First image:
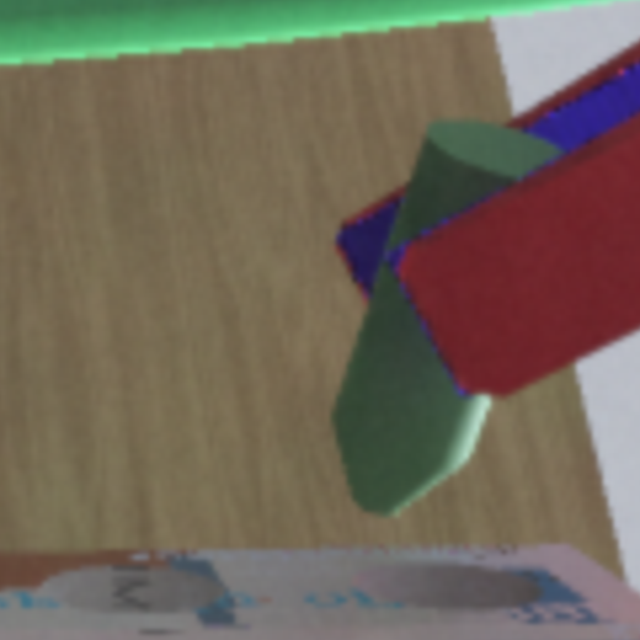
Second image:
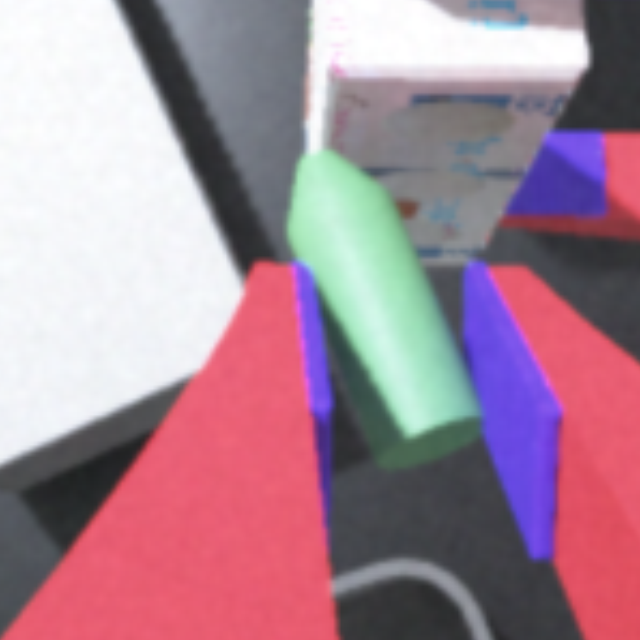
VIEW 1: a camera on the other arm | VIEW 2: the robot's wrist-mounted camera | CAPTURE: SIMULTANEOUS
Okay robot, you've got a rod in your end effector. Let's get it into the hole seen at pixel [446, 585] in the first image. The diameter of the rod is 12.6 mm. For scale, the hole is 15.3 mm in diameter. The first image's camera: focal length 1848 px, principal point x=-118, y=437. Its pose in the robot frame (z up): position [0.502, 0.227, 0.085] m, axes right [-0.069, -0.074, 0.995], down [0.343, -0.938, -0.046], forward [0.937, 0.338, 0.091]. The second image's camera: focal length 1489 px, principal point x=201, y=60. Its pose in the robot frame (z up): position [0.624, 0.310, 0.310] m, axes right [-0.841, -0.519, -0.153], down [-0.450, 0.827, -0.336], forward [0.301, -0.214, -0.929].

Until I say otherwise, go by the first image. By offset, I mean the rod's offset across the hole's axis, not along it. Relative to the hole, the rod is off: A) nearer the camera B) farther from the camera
B
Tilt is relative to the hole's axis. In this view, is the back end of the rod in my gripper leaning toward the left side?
No
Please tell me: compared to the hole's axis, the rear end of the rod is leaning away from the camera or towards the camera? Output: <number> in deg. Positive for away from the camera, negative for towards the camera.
-17
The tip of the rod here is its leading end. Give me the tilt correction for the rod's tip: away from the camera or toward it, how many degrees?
Toward the camera, 17°
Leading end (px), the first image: x=374, y=502
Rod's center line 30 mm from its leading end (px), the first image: x=482, y=205
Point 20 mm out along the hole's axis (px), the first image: x=456, y=349
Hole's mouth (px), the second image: x=448, y=122
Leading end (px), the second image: x=316, y=159
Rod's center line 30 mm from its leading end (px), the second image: x=415, y=398
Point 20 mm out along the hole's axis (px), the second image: x=455, y=296
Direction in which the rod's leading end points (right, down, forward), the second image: [-0.31, -0.80, 0.51]
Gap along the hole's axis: 3.7 mm
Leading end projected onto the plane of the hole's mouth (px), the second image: x=316, y=128
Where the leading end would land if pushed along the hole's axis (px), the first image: x=373, y=542
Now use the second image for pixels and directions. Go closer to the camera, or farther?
Closer.
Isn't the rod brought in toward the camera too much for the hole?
No
